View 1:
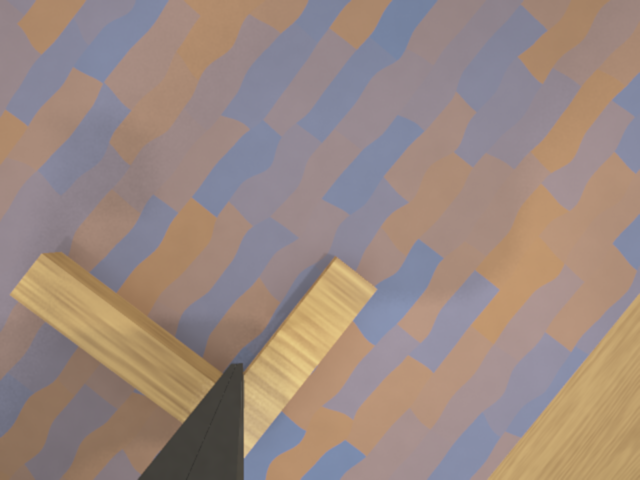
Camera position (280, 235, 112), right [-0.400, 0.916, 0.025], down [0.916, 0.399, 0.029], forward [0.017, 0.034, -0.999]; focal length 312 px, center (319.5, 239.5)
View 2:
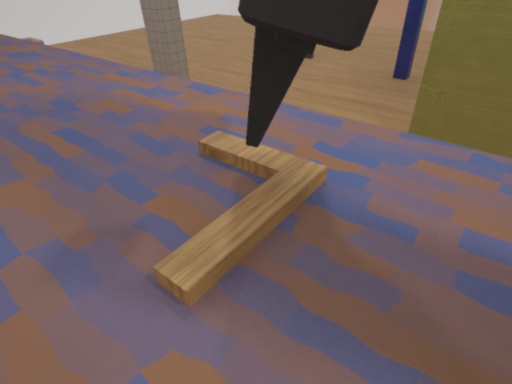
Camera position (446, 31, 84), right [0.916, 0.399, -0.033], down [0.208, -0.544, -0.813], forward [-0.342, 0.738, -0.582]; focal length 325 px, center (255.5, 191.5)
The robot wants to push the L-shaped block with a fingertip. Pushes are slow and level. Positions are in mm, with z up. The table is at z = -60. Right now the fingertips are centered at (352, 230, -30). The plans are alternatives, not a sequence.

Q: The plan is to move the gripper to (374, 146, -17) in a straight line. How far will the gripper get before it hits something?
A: All the way

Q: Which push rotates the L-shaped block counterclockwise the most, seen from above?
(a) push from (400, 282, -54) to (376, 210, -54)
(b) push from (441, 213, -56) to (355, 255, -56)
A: (b)

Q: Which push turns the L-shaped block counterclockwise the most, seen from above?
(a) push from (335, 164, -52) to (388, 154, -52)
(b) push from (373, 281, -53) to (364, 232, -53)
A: (a)
